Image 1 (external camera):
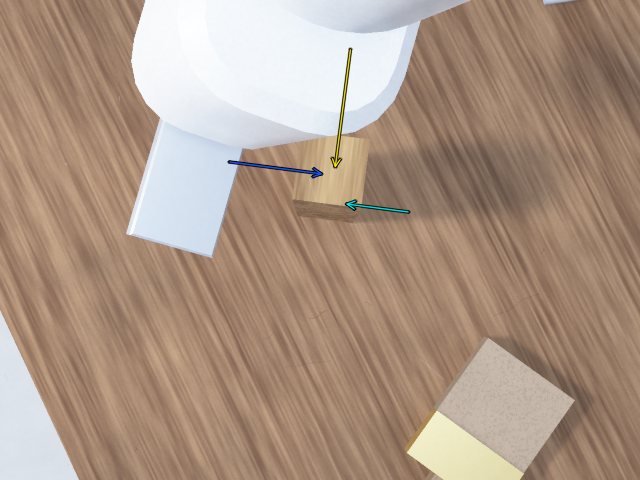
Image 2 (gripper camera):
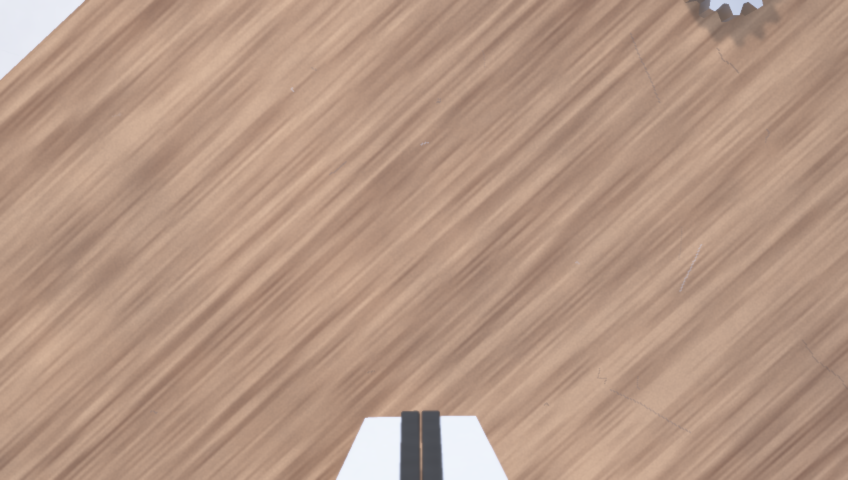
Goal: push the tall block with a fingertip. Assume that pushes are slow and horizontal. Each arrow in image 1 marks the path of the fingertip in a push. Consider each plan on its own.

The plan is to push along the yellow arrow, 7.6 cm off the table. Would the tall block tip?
Yes.

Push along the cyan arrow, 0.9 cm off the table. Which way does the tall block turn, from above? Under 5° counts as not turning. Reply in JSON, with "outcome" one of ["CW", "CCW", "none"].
{"outcome": "CW"}
